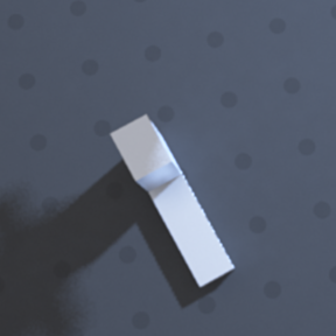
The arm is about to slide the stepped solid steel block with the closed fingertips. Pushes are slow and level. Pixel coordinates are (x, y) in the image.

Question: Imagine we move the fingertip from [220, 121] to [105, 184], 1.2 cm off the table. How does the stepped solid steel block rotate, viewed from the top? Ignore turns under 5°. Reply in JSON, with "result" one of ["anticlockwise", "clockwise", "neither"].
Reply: {"result": "anticlockwise"}
